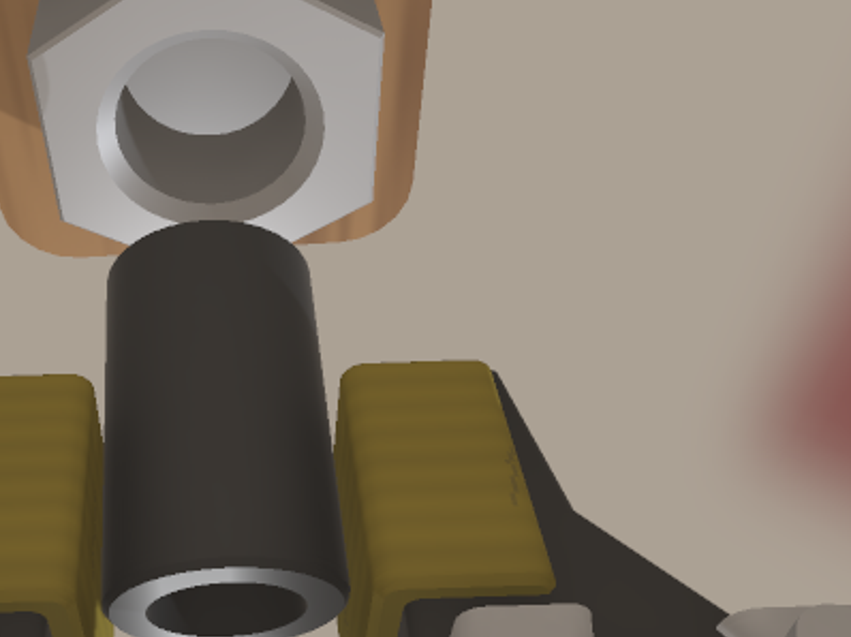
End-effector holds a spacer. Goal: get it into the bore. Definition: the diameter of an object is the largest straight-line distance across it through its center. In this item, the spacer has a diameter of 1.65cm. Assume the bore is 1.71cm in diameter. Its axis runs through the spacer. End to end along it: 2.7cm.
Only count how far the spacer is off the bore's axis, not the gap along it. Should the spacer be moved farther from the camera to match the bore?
No

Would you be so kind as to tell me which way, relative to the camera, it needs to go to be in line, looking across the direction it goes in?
Toward the camera

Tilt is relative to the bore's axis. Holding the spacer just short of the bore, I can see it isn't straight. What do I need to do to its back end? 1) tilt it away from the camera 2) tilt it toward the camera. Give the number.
2
